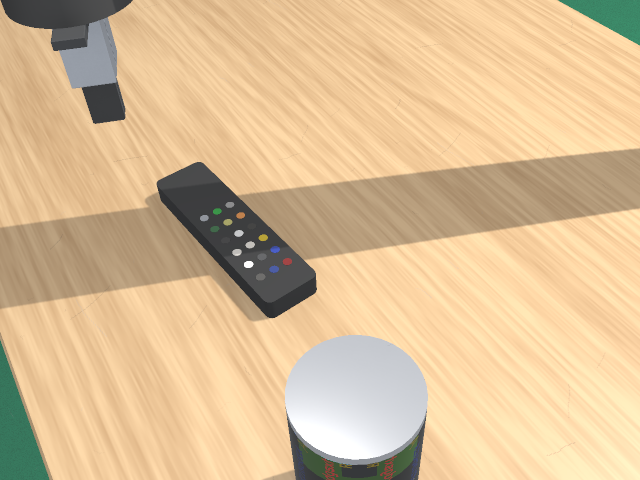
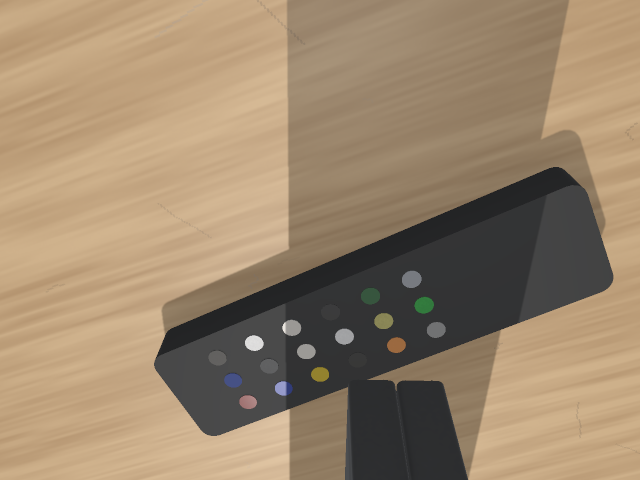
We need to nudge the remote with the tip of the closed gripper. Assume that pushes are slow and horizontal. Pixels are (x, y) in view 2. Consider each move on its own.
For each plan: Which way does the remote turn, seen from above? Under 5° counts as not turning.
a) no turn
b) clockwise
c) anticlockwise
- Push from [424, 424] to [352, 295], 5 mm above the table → b
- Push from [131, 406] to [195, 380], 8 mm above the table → a
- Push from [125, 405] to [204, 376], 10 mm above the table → a
